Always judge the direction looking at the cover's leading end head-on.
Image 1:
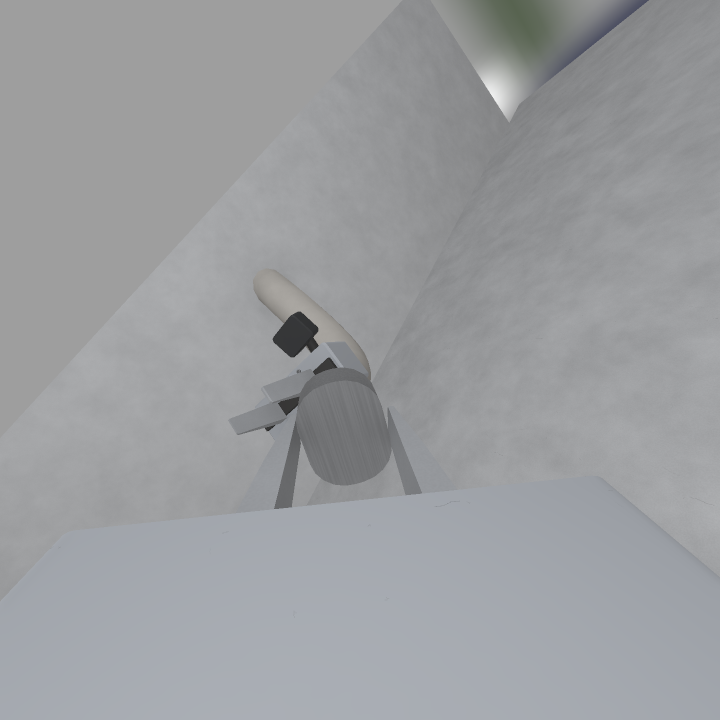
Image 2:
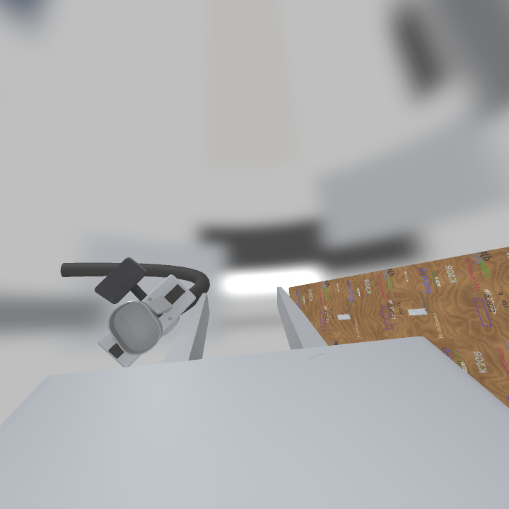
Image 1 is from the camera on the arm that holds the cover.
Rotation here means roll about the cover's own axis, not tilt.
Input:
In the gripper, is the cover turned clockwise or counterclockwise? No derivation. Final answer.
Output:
Clockwise
